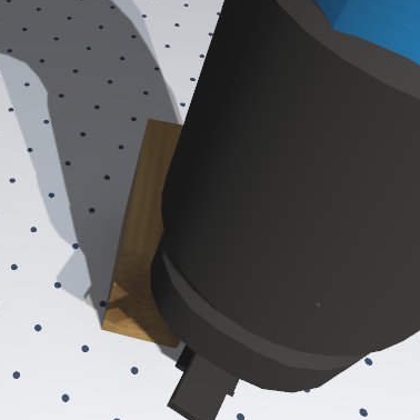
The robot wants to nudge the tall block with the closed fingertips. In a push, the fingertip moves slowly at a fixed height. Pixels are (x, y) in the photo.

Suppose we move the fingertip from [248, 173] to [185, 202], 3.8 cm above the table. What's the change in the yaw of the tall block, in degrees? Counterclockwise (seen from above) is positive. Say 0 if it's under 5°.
27

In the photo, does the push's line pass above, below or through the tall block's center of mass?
Above it

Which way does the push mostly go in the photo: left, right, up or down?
left
